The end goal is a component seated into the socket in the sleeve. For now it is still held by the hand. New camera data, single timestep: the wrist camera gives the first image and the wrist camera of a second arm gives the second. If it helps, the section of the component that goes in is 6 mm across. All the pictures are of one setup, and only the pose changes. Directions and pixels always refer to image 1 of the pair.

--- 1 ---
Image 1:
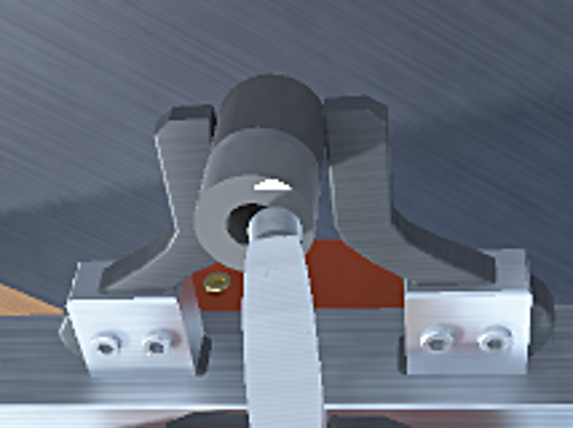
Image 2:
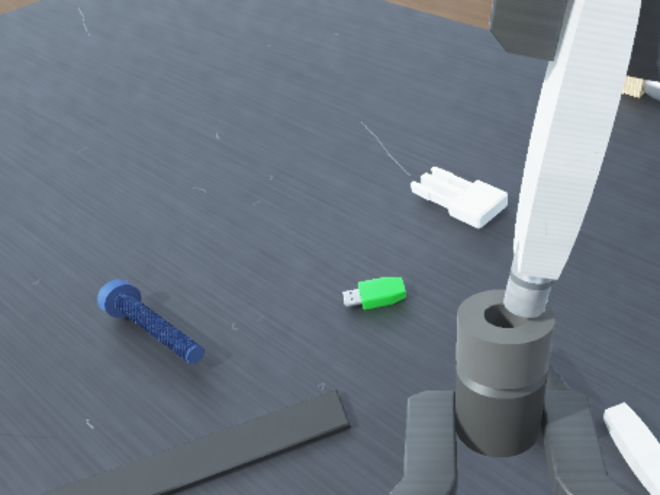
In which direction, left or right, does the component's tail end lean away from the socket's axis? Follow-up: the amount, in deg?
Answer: right, 7.6 degrees
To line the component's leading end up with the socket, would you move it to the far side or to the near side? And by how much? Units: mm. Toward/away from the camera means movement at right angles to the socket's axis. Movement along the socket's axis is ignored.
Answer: far side, 1.1 mm
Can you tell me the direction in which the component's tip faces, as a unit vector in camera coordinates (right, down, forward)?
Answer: [0.01, -0.66, 0.75]
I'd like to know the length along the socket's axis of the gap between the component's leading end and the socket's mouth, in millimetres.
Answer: 1.1 mm

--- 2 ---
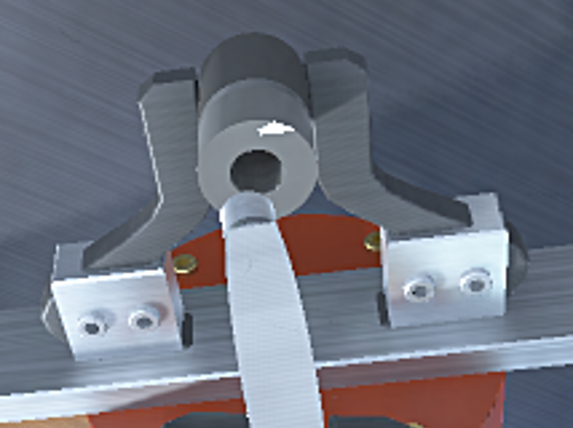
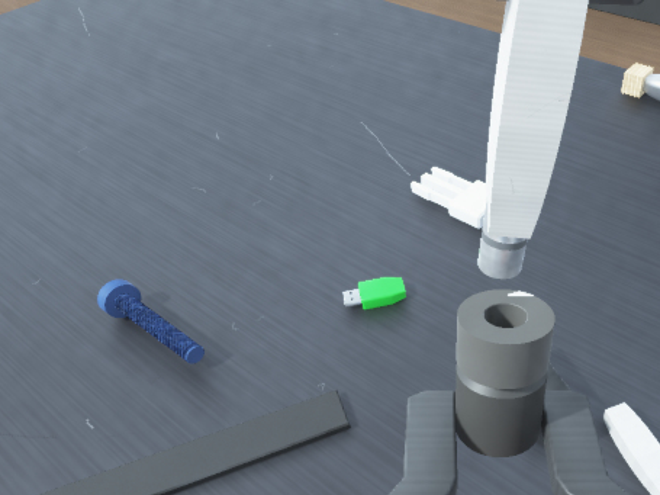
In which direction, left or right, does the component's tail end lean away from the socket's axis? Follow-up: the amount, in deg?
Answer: right, 5.1 degrees
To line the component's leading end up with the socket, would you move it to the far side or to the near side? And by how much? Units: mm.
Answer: 0.0 mm
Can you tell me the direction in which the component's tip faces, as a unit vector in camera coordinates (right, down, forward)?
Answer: [-0.09, -0.71, 0.70]
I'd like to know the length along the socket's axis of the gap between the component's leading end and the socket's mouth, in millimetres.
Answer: 7.8 mm

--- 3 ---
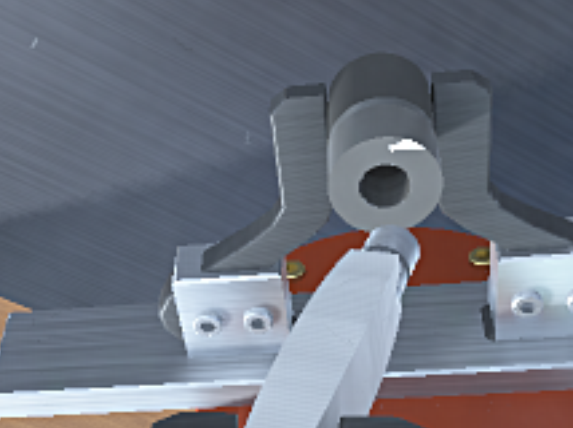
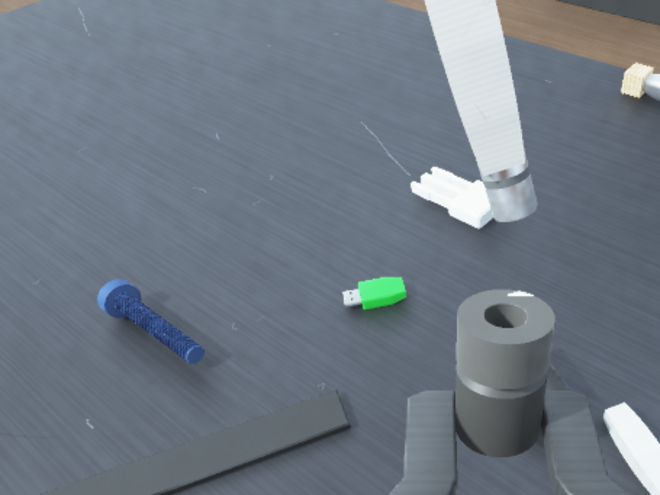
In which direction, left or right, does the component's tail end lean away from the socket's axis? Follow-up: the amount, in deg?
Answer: left, 17.6 degrees
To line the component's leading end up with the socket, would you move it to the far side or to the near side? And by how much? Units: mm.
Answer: far side, 1.7 mm
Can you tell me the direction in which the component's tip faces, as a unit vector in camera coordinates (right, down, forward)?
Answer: [0.39, -0.59, 0.71]
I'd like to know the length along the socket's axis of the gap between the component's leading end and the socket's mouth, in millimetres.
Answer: 15.1 mm

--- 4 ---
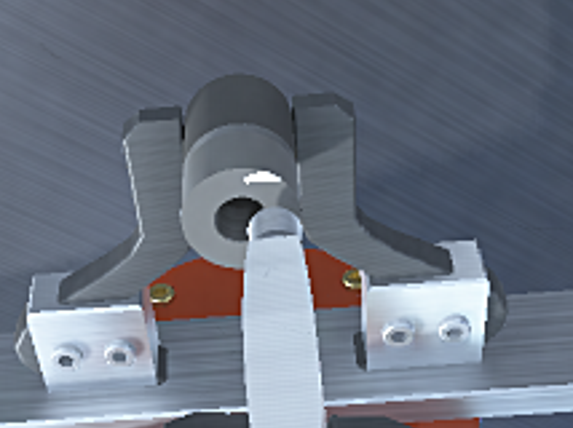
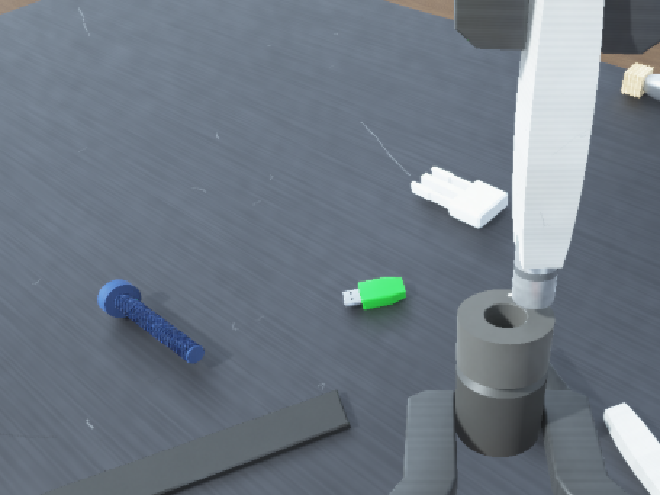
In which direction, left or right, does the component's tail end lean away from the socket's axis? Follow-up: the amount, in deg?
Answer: 0.0 degrees
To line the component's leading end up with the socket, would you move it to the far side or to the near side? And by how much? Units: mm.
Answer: far side, 0.5 mm
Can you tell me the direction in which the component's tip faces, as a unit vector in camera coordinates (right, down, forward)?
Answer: [0.01, -0.66, 0.75]
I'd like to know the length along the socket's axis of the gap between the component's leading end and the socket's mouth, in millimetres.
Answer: 2.6 mm

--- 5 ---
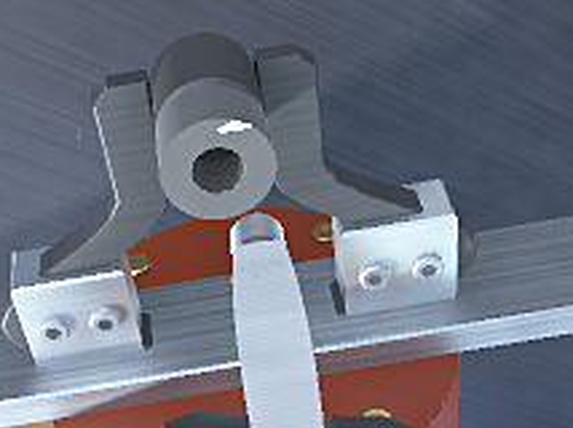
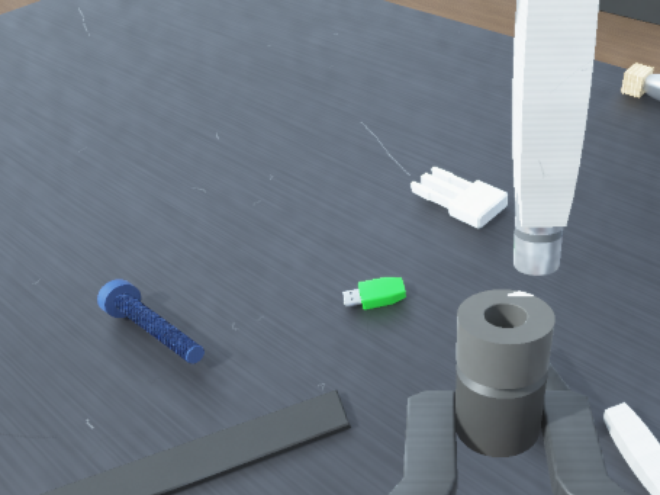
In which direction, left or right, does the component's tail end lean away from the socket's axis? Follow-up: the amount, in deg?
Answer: left, 1.4 degrees
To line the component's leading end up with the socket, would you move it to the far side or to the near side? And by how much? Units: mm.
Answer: near side, 3.0 mm
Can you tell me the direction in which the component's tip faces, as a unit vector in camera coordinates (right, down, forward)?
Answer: [-0.05, -0.64, 0.77]
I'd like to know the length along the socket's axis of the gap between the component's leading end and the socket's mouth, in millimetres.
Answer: 9.8 mm
